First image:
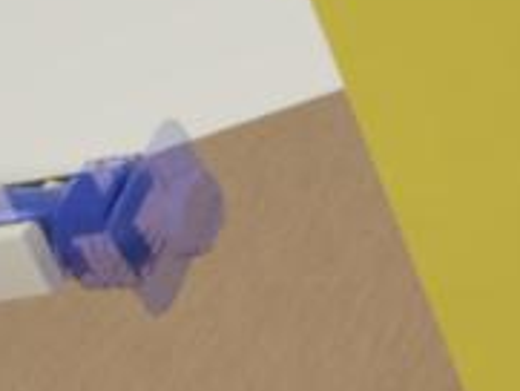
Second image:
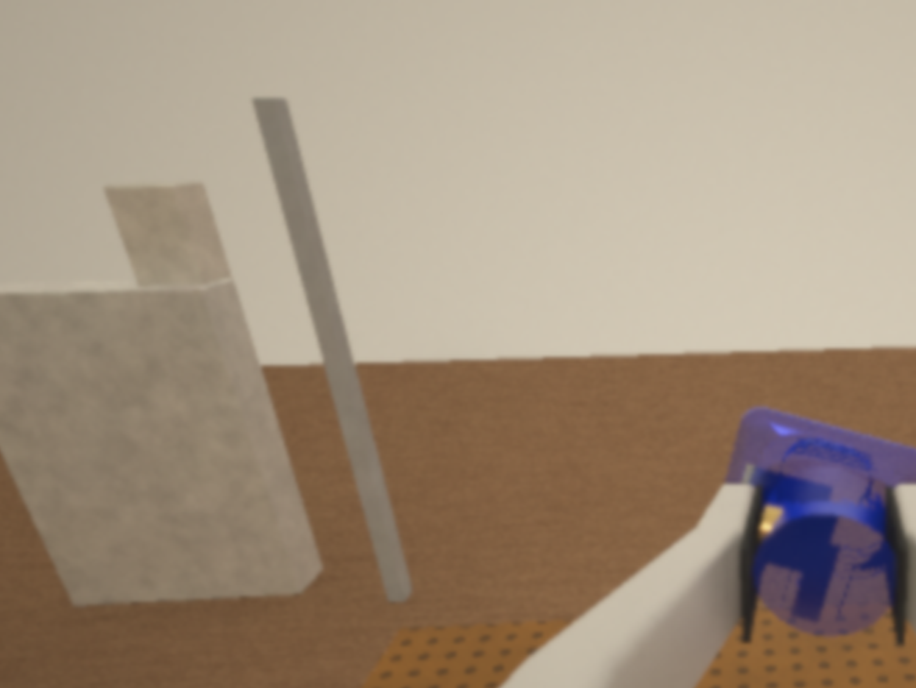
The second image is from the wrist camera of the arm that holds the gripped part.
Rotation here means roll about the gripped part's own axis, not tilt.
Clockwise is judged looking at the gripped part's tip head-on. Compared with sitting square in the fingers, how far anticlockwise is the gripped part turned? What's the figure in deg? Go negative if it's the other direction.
15

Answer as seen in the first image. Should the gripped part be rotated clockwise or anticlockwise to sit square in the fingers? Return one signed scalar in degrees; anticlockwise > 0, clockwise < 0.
-15
